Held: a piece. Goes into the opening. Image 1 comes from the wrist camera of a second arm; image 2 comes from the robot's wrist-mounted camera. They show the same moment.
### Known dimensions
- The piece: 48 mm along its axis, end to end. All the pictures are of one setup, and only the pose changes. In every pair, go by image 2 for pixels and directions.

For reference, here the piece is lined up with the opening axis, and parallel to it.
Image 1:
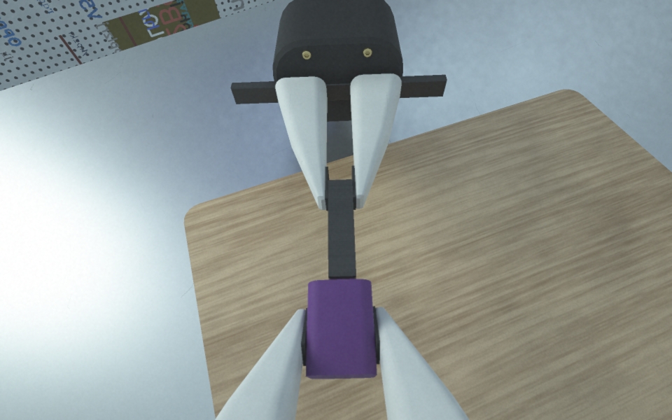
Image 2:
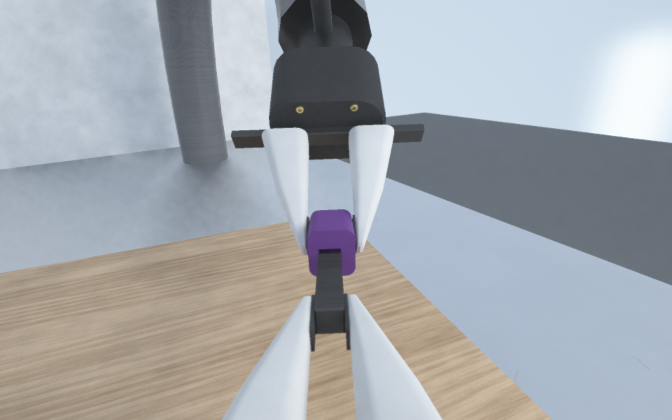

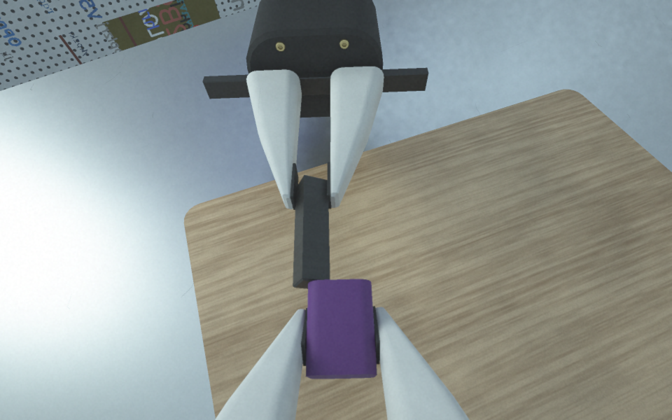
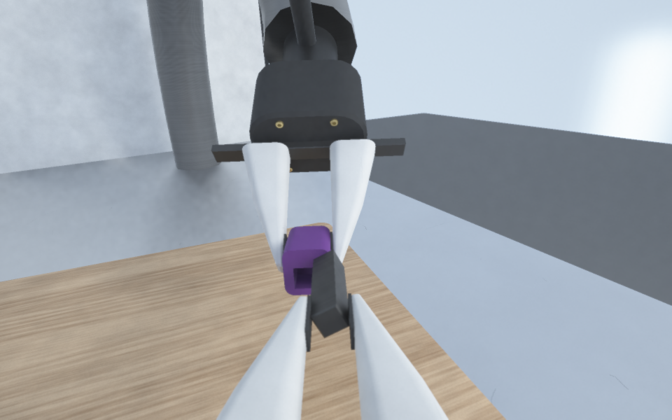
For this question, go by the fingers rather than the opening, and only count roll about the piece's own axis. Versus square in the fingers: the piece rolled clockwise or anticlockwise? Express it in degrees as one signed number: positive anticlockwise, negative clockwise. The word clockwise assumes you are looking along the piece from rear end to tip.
26
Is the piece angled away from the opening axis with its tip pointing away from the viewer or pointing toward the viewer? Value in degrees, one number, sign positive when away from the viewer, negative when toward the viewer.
0
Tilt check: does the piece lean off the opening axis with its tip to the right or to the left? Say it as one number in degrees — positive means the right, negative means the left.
-1
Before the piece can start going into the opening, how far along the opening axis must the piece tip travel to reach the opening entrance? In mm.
0 mm

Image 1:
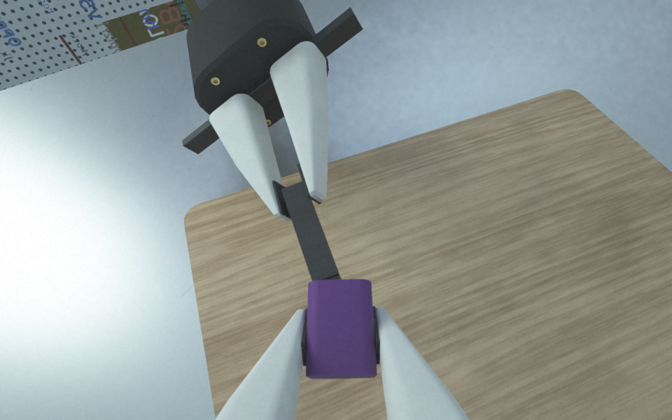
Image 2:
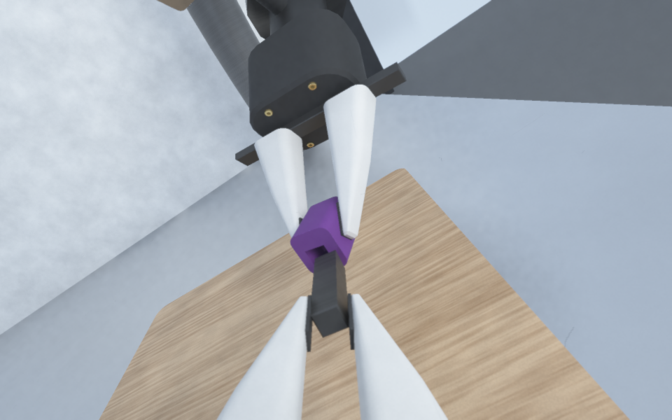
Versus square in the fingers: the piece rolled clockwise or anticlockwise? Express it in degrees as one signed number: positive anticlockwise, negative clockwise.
23
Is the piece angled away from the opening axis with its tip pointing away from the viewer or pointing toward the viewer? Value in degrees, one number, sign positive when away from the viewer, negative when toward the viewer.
17
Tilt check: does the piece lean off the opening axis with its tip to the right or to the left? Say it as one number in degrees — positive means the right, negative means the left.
-9
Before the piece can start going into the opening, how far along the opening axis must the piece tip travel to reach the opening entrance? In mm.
5 mm

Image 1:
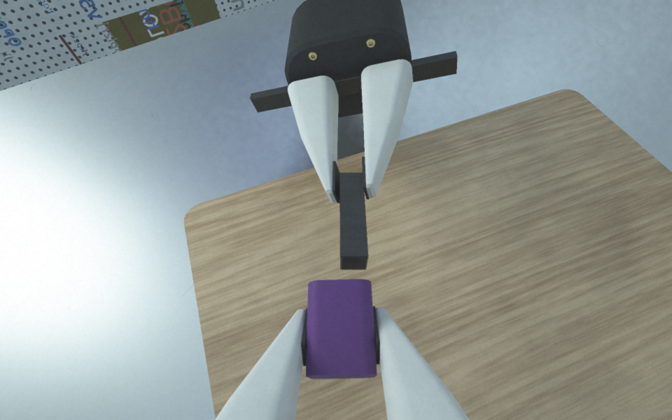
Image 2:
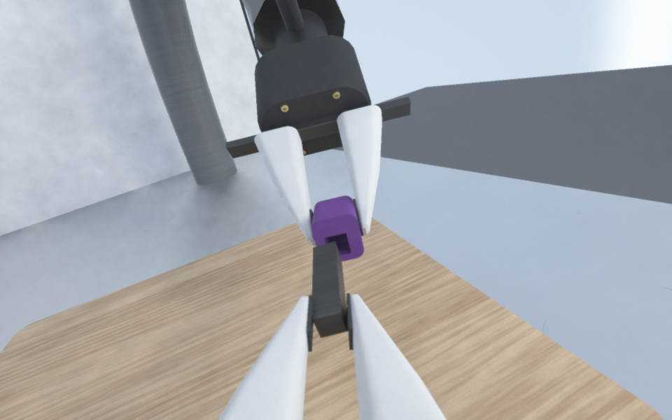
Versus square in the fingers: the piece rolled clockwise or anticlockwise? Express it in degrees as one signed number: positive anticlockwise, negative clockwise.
14
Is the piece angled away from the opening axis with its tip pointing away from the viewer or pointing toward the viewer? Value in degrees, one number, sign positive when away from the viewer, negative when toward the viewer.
-8
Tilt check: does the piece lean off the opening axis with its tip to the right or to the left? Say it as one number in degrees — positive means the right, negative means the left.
-1
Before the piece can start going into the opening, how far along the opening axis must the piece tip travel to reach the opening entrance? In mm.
11 mm
